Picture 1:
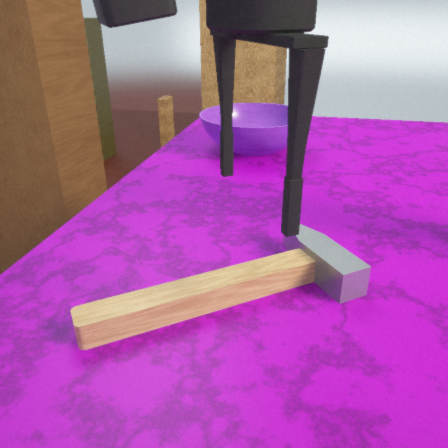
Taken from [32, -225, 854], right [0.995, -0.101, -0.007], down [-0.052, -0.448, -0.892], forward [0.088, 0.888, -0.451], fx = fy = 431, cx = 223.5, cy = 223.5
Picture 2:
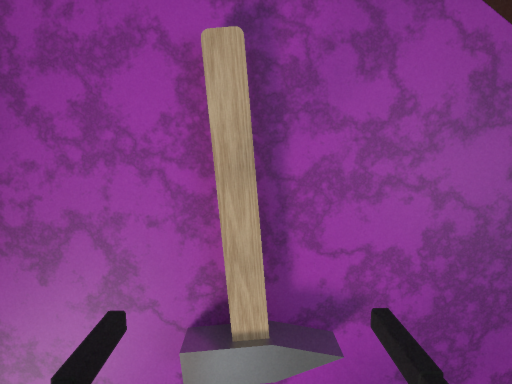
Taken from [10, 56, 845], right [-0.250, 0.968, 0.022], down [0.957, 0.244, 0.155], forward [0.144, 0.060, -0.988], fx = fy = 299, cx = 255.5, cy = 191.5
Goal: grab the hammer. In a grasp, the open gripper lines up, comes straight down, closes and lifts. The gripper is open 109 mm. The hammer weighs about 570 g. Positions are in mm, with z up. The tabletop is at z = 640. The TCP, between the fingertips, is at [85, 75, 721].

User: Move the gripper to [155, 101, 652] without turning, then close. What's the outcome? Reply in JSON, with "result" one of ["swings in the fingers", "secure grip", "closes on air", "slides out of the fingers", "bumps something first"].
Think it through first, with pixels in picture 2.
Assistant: Open fingertips: [183, 361] and [335, 358]
Their height above the table: 12 mm
Way in: clear.
The fingers overlap it by 15 mm from their tips.
They meet a corner or a slope.
That's too steep for friction to hold.
Answer: {"result": "slides out of the fingers"}
